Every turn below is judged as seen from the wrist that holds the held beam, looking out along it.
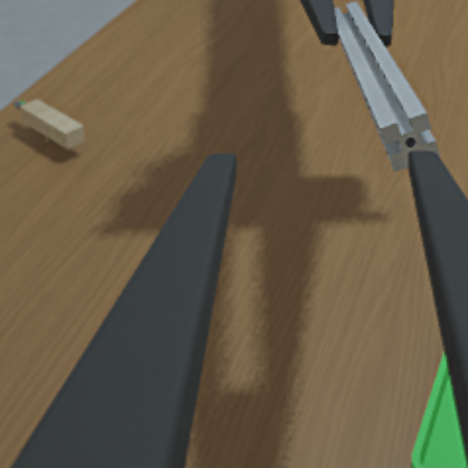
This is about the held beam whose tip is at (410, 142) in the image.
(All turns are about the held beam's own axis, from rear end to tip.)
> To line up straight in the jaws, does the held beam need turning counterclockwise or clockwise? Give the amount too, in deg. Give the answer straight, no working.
Counterclockwise, 20.6°
